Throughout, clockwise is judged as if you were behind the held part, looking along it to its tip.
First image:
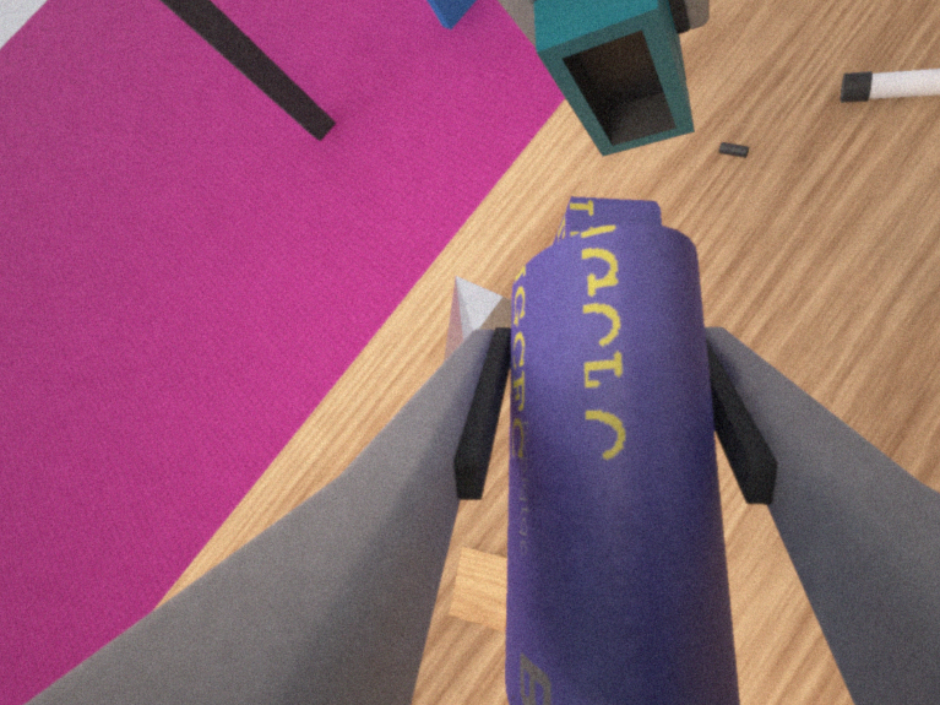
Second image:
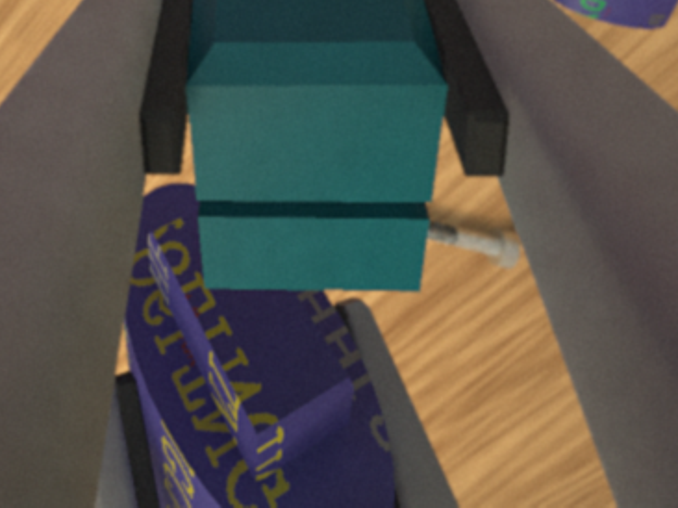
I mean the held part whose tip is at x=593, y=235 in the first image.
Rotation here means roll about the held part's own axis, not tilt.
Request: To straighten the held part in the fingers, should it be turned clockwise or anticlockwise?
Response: Anticlockwise
